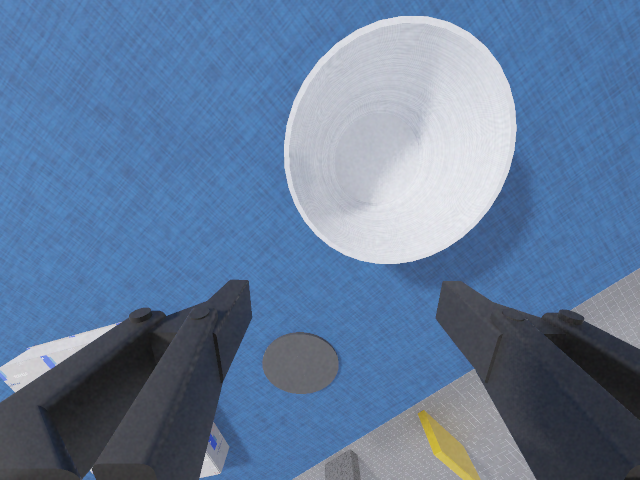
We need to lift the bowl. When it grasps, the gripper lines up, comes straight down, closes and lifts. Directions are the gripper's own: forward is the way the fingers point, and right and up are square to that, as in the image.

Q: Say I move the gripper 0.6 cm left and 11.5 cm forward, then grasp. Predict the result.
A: It swings in the fingers, since they grip too far from its center of mass.

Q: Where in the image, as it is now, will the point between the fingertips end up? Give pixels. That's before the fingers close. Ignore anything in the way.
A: (322, 225)

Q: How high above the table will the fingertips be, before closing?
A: 4.8 cm

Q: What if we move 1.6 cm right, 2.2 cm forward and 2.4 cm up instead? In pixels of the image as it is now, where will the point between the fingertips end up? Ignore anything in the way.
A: (379, 223)

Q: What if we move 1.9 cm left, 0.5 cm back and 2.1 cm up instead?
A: (291, 251)

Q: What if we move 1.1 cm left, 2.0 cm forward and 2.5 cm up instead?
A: (316, 221)

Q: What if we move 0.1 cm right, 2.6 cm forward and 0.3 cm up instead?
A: (341, 264)
